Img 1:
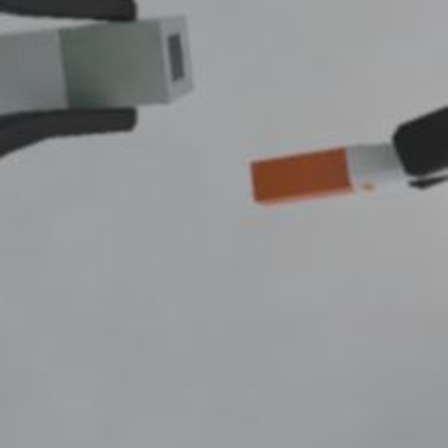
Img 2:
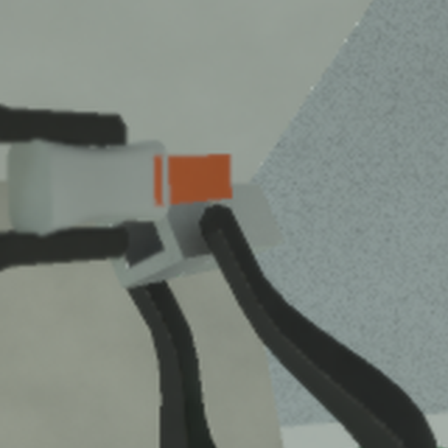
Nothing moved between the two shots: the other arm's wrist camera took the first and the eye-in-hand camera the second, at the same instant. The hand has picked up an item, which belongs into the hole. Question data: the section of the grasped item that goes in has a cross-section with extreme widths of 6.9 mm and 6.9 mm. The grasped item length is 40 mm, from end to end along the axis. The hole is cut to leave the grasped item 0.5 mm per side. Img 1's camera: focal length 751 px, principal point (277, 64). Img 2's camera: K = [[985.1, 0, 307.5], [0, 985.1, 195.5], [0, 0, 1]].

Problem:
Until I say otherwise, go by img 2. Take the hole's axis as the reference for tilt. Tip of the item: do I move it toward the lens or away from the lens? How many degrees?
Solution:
Away from the lens, 6°
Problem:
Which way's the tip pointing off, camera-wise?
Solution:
Toward the camera.
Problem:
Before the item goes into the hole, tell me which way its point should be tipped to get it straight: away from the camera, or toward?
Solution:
Away
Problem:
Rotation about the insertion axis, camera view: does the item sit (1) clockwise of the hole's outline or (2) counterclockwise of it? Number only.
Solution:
1
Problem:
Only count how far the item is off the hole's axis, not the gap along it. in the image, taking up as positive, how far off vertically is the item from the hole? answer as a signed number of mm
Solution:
+9 mm
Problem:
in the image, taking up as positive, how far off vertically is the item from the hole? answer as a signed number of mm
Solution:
+9 mm
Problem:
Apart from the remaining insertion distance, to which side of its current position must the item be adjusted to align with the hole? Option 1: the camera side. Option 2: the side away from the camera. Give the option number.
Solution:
2
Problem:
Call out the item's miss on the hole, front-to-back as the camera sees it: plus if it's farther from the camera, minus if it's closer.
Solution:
-22 mm
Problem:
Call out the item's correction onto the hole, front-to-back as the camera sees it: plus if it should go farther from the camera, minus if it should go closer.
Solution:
+22 mm
